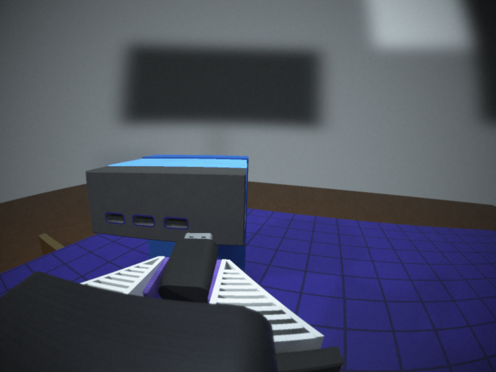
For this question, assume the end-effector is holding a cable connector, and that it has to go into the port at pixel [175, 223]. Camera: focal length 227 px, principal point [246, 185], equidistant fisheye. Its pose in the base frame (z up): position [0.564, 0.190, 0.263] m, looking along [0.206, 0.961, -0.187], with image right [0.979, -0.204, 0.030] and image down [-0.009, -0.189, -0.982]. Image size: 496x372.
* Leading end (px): [199, 237]
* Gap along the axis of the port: 17.9 mm
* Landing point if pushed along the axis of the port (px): [205, 224]
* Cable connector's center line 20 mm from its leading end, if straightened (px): [190, 255]
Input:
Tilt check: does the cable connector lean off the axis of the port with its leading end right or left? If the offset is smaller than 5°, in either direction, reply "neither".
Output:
neither
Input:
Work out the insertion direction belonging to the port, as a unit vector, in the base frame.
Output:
[0.20, 0.98, 0.00]
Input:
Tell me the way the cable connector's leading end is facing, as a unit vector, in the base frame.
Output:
[0.16, 0.97, 0.15]
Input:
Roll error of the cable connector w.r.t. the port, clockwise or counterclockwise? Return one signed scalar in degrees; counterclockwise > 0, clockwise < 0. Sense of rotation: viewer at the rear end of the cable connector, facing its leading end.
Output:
2
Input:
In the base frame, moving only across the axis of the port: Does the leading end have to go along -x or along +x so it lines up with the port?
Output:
-x
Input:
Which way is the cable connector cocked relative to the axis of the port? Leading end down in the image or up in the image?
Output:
Up
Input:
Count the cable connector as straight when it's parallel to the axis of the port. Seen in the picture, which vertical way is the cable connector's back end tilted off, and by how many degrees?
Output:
Down, 9°
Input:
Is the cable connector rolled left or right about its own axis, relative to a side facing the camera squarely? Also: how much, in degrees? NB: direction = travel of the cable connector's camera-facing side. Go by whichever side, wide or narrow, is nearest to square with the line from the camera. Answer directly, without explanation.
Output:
18° left
